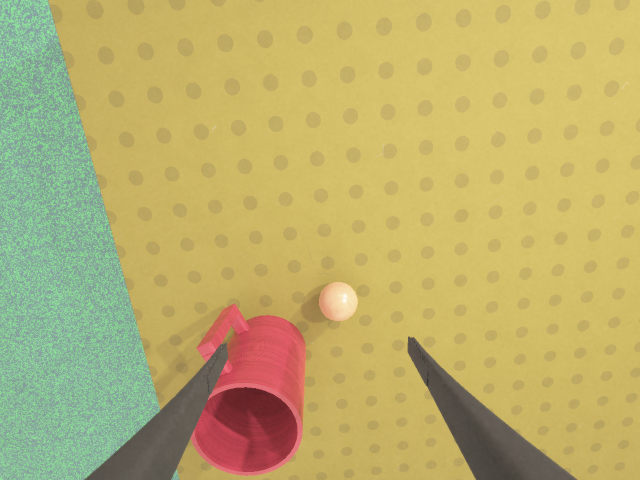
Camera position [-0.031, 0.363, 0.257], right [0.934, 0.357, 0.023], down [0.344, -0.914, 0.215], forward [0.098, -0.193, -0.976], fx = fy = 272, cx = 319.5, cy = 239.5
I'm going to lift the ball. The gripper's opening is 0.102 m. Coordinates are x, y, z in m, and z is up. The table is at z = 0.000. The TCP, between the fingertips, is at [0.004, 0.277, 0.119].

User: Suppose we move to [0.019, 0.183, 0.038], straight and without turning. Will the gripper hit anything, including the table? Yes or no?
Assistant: Yes

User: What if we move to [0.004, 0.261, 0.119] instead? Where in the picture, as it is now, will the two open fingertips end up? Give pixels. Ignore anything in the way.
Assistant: [219, 374] and [395, 367]

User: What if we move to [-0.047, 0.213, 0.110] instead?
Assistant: [122, 401] and [286, 395]

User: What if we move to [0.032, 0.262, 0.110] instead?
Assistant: [269, 375] and [432, 369]

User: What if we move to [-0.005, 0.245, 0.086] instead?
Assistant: [216, 355] and [361, 350]
